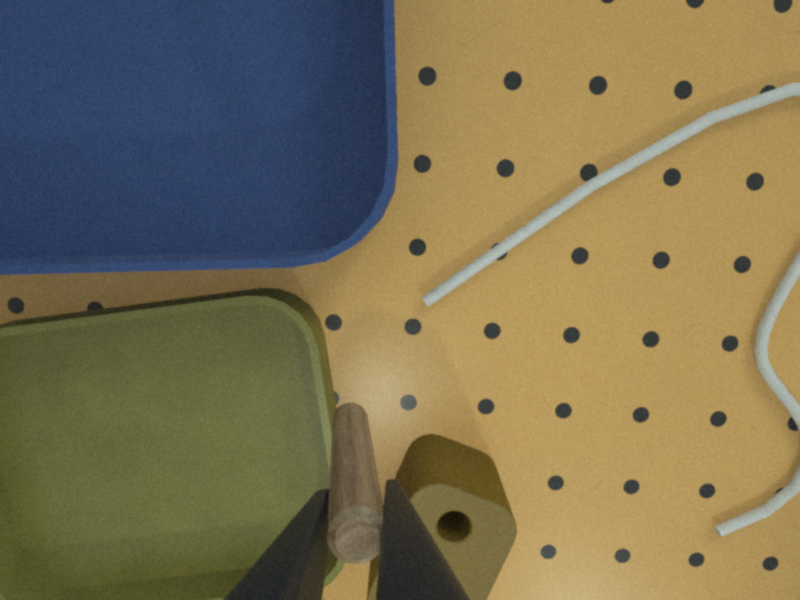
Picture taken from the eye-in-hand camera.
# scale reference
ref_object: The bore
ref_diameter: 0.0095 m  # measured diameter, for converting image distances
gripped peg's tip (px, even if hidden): (350, 418)
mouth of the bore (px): (454, 527)
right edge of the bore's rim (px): (471, 527)
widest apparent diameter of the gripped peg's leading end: 26 px
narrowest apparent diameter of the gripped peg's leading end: 25 px
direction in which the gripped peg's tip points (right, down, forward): [-0.11, -0.08, 0.99]
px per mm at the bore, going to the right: 3.6
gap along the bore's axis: 3.4 mm
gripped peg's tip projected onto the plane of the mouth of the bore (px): (351, 413)
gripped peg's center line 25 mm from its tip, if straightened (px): (339, 460)
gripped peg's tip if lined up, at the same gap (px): (455, 534)

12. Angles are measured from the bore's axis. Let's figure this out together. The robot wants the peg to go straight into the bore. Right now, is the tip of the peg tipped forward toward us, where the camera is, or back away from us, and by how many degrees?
Back away from us, 5 degrees.

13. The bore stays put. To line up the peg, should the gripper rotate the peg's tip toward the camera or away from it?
Rotate the tip 5° toward the camera.

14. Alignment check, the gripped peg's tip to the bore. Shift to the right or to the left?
right

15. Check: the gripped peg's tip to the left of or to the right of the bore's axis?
left

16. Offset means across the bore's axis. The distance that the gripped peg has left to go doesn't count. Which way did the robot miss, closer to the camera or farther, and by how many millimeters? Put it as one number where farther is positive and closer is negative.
-33.3 mm

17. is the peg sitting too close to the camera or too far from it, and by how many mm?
too close to the camera, 33.3 mm

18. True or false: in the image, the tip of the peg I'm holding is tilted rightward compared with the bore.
False

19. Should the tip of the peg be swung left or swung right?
It should be swung right.
